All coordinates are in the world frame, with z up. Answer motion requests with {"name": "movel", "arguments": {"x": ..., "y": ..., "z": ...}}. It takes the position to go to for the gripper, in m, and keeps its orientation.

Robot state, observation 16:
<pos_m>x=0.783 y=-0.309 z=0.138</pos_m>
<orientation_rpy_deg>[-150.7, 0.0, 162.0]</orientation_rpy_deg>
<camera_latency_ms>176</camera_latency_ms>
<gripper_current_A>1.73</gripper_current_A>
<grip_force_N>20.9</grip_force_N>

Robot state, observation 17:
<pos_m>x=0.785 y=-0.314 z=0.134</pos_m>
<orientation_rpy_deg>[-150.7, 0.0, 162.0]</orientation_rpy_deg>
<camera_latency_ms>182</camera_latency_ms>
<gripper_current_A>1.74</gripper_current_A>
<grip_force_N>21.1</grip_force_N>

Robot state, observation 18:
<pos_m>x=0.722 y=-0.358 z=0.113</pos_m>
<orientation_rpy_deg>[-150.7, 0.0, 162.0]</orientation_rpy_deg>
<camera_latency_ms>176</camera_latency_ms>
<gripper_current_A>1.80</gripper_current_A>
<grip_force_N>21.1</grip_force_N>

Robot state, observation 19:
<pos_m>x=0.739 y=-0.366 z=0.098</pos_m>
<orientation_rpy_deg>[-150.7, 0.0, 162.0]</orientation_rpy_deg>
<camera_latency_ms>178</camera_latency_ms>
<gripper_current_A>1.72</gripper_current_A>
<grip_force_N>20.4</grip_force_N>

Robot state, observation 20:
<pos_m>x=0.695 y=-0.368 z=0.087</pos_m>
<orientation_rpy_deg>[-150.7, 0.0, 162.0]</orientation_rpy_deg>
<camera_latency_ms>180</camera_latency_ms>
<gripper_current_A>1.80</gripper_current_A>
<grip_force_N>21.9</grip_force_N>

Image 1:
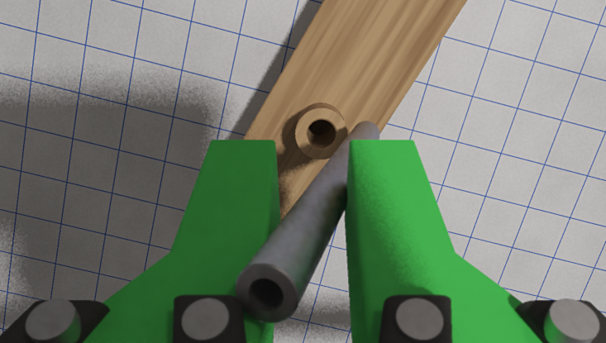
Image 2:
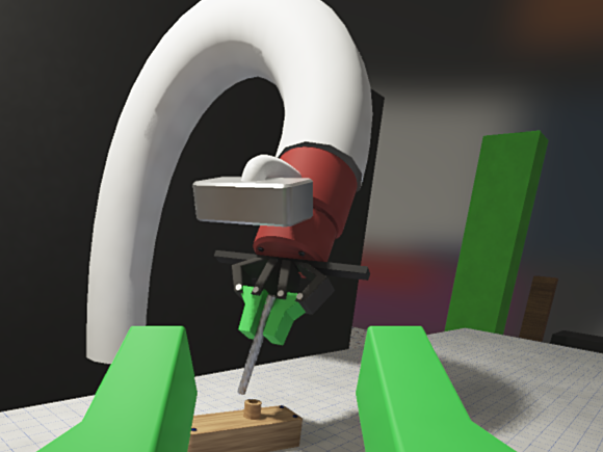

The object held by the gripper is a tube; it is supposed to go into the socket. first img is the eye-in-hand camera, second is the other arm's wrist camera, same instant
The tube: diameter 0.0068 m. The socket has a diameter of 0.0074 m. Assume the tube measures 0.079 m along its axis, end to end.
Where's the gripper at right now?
x=0.695 y=-0.368 z=0.087
